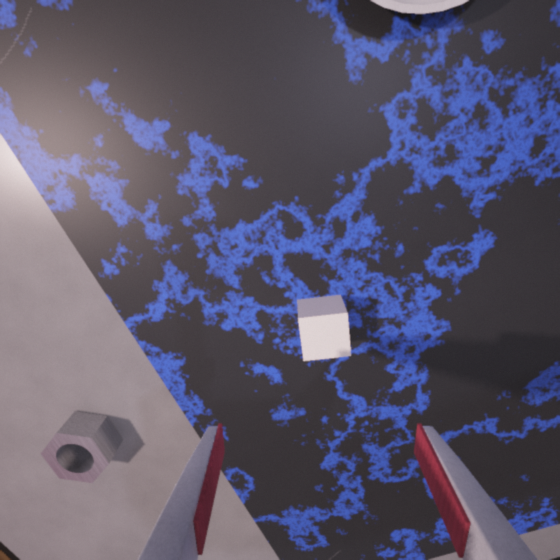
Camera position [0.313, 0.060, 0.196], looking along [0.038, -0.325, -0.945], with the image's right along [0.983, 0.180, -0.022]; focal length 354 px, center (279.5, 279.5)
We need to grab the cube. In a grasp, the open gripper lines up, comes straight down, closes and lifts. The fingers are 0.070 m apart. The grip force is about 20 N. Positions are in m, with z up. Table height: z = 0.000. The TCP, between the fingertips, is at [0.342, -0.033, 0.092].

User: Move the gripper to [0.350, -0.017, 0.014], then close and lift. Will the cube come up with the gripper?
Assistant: Yes
